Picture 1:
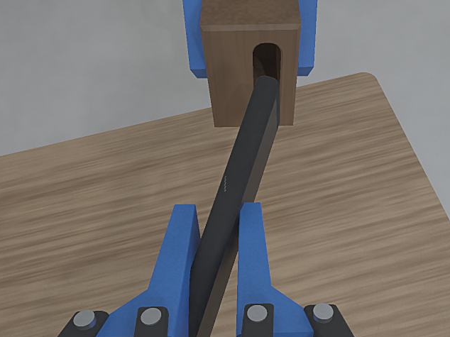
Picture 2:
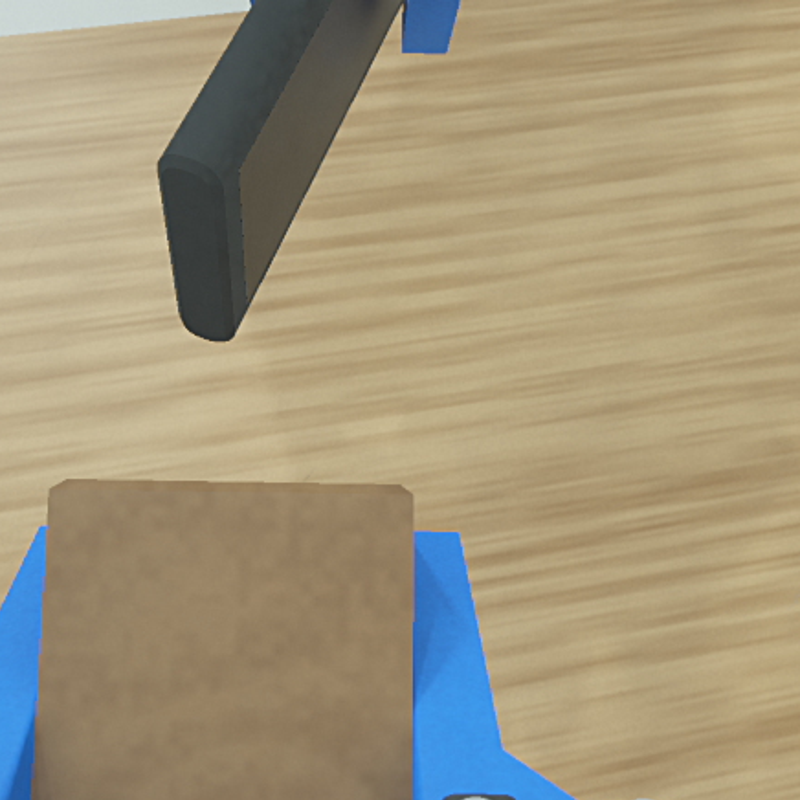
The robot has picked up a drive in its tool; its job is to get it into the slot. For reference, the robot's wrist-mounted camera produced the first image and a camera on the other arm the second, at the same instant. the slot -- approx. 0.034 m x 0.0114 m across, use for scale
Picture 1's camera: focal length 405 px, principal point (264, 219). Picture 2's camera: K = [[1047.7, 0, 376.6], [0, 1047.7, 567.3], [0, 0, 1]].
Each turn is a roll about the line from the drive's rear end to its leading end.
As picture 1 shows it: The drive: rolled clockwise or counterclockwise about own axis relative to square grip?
counterclockwise
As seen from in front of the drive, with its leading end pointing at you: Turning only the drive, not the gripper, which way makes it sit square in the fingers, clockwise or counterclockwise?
counterclockwise
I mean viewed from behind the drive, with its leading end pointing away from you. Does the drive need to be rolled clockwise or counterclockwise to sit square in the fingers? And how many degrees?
2.9° clockwise
